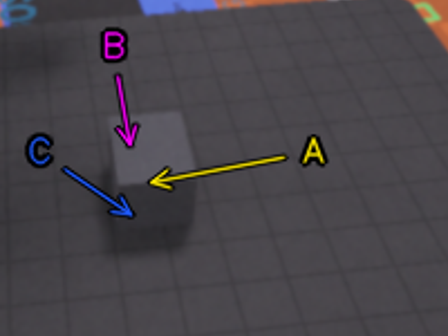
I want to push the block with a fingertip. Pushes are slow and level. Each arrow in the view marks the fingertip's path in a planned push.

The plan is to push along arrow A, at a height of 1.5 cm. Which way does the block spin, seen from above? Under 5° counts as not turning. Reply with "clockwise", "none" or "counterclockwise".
clockwise
